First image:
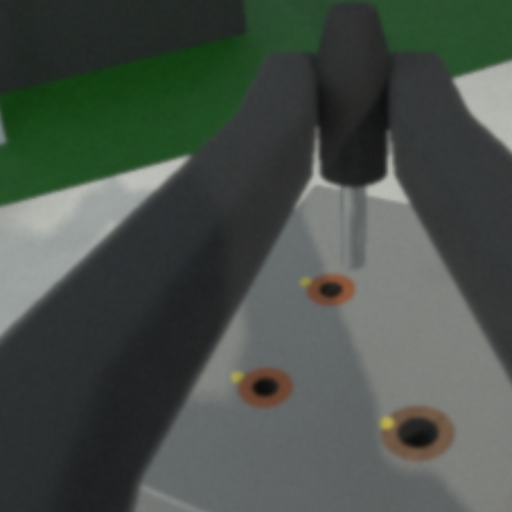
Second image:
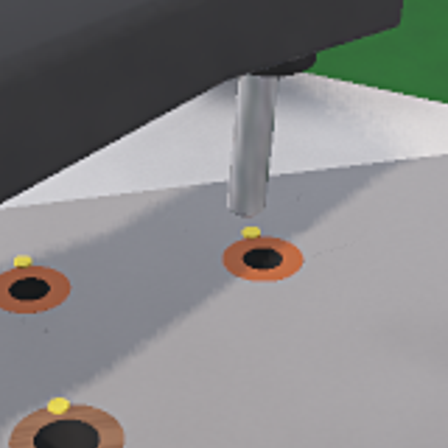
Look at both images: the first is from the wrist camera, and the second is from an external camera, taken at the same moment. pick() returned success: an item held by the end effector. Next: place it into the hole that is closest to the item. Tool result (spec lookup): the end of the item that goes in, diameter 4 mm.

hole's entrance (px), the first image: [331, 289]
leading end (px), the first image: [353, 265]
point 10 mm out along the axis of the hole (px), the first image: [328, 246]
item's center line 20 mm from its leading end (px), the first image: [353, 159]
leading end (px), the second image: [245, 209]
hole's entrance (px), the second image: [262, 259]
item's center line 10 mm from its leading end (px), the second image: [254, 123]
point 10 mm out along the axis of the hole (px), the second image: [263, 179]
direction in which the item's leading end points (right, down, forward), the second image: [-0.08, 0.91, 0.41]
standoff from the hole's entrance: 1.05 cm
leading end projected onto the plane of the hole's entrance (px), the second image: [245, 295]
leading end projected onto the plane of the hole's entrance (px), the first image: [355, 310]
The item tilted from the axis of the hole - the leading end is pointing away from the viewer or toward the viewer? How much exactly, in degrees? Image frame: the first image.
toward, 4.8 degrees
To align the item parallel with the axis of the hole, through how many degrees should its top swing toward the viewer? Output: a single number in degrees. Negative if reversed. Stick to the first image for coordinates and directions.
+4.8
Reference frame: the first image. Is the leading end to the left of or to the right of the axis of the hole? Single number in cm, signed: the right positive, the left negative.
+0.41
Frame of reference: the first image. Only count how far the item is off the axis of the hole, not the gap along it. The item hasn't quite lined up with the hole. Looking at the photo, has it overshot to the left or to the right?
It has overshot to the right.
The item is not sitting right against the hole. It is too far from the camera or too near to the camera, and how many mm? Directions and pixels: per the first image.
Too near to the camera, by 5.8 mm.
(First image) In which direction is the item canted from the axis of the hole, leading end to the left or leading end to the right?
left
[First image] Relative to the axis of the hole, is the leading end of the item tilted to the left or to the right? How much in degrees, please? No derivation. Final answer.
left, 2.1 degrees
